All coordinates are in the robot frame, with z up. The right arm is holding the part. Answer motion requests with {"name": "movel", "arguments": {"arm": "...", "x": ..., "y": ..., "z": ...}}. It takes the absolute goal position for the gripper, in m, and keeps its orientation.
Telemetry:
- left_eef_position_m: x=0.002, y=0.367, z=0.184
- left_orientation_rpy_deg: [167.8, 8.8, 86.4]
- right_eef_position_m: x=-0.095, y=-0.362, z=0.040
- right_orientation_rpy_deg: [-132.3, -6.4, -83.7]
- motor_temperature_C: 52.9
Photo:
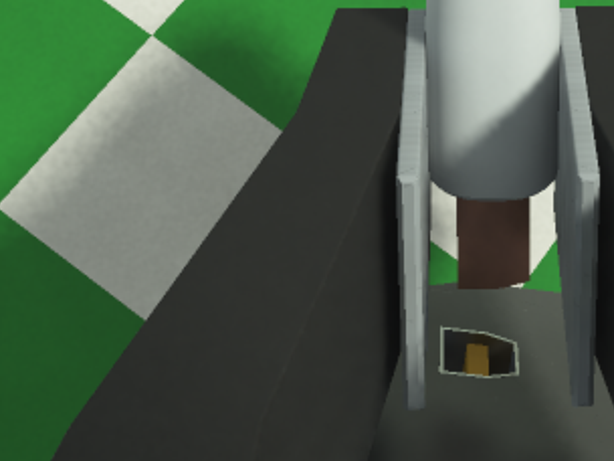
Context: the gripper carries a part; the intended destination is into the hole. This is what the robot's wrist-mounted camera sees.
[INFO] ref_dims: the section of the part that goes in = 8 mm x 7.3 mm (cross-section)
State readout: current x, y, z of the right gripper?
x=-0.095, y=-0.362, z=0.040
